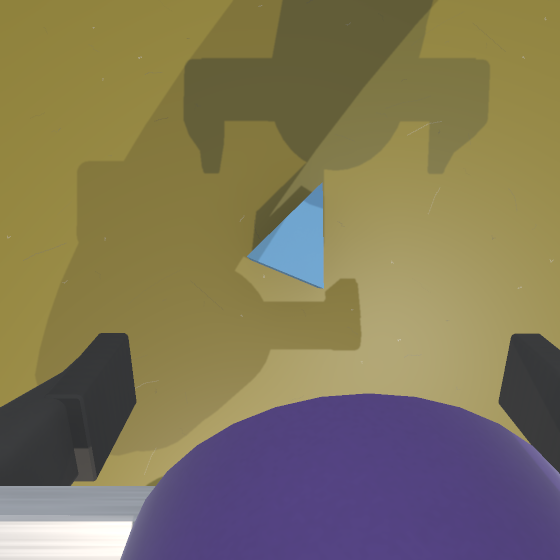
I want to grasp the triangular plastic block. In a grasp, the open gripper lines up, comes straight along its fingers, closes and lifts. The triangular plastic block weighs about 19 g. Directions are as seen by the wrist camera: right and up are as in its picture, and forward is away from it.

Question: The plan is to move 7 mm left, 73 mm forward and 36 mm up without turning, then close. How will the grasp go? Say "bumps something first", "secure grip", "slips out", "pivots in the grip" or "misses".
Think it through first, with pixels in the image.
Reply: Open fingertips: (174, 250) and (399, 250)
Their height above the table: 31 mm
Way in: clear.
The fingers overlap it by 1 mm from their tips.
They meet a corner or a slope.
That's too steep for friction to hold.
Answer: slips out

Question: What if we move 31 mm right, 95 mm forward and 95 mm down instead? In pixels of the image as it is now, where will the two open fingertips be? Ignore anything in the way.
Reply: (264, 528) and (465, 528)

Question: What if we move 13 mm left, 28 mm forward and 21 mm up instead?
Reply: (122, 285) and (419, 285)
